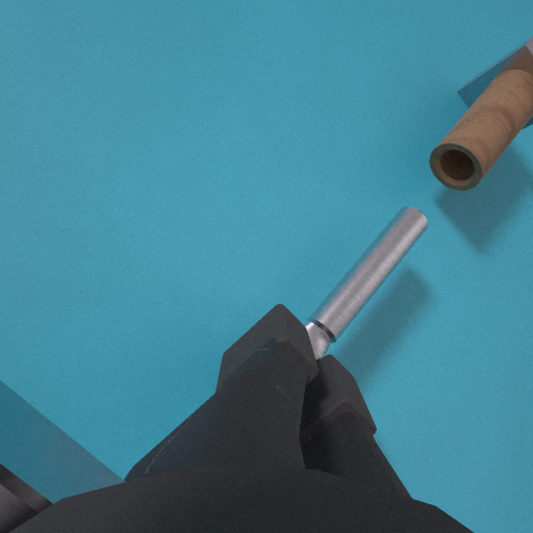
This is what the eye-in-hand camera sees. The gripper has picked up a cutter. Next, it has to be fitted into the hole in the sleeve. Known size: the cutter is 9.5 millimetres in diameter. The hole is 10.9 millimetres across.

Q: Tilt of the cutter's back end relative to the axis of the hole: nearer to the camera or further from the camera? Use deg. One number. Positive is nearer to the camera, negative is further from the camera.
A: 0
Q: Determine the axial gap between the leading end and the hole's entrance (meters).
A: 0.0227 m
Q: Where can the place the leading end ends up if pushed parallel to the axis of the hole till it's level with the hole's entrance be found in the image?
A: (456, 167)
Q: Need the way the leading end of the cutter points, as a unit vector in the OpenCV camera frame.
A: [0.63, -0.73, 0.26]
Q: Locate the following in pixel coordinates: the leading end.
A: (414, 217)
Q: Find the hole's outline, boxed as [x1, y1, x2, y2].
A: [438, 152, 472, 182]
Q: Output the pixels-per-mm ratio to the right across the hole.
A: 3.3
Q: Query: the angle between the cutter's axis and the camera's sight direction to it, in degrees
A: 53 degrees
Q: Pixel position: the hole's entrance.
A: (454, 167)
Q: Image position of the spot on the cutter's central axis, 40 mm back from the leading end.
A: (332, 317)
